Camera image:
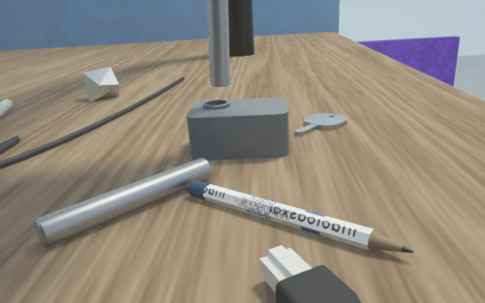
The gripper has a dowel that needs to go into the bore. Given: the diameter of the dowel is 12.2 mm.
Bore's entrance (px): [216, 102]
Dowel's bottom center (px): [220, 85]
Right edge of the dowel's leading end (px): [228, 84]
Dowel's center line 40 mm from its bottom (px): [217, 16]
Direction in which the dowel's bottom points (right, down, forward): [0.02, 0.94, 0.35]
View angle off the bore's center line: 76.3 deg
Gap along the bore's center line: 0.0103 m
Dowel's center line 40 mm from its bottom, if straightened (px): [214, 16]
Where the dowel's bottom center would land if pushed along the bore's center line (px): [221, 101]

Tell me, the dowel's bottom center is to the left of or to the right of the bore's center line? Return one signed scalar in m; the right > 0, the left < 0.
0.0033

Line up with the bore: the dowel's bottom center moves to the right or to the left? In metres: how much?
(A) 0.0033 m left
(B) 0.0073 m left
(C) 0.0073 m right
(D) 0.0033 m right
A

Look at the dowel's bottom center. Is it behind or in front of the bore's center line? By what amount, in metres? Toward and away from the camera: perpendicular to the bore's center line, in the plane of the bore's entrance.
Hard to tell from this view: somewhere between 0.0070 m in front and 0.0050 m behind. A closer look or another angle would help.
